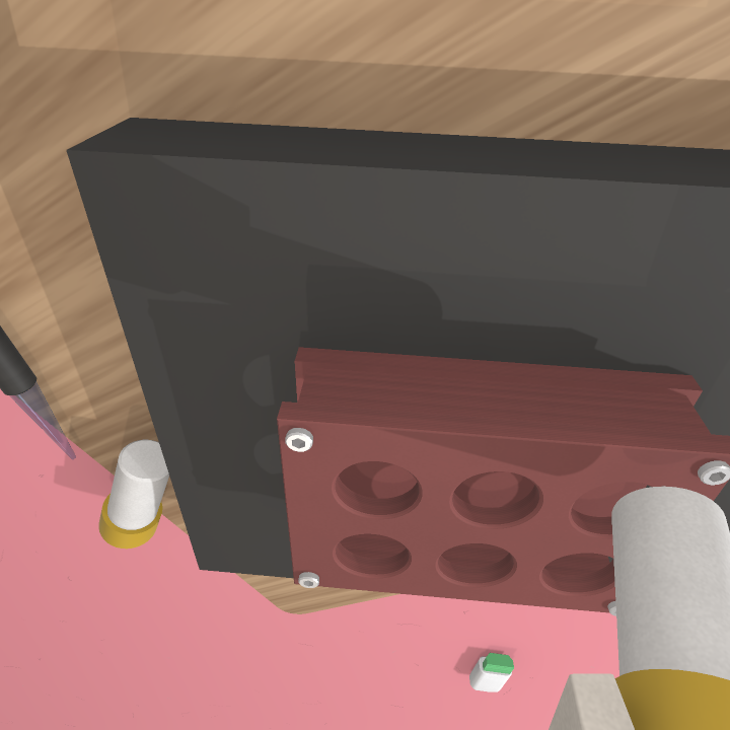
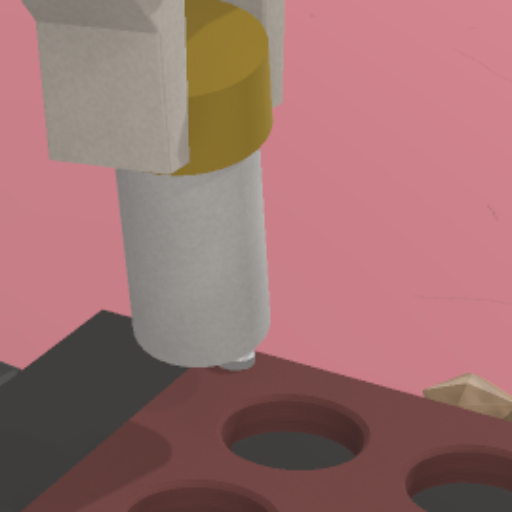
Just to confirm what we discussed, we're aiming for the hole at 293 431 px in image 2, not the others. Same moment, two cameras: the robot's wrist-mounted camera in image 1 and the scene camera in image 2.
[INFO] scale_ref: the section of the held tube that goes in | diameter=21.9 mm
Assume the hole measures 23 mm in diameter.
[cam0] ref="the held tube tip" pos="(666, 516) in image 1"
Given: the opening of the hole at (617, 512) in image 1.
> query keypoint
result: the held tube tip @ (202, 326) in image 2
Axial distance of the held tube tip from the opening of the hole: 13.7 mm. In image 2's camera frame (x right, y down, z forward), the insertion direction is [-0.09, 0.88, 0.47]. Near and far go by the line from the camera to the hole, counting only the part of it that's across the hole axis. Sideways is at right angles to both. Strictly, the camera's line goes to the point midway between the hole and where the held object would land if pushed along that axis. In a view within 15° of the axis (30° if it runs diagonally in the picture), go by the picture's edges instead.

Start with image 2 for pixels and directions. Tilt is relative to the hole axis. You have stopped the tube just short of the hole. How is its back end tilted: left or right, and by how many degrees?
Left, 5.5°
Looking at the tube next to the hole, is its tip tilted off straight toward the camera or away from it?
Its tip is tilted off away from the camera.
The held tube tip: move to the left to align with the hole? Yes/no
No
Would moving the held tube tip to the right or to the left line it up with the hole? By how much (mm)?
15.4 mm right
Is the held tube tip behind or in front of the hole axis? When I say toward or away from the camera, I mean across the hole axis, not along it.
Behind
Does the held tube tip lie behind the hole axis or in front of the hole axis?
Behind
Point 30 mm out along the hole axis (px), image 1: (660, 627)
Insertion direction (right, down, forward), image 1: [0.08, -0.61, 0.79]
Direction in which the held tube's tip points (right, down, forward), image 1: [0.33, -0.58, 0.74]
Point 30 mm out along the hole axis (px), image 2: (304, 261)
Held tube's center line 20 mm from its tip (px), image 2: (193, 227)
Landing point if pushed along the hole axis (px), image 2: (198, 401)
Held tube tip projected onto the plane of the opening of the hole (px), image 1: (644, 469)
